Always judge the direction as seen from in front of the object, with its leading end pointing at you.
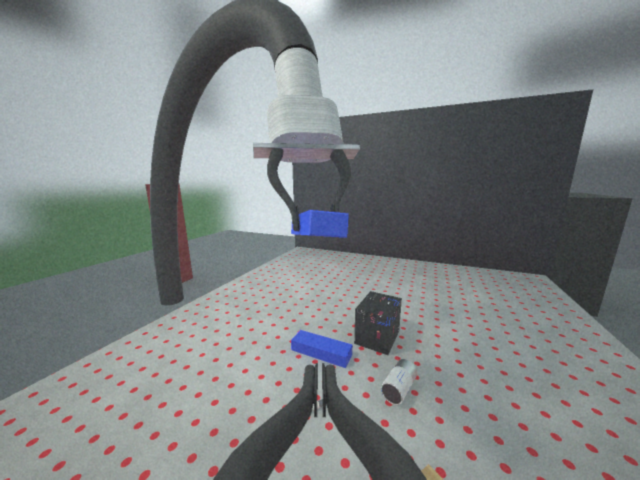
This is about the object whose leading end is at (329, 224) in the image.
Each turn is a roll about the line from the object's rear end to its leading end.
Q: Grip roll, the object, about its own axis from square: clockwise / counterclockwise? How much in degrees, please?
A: 7.6 degrees clockwise
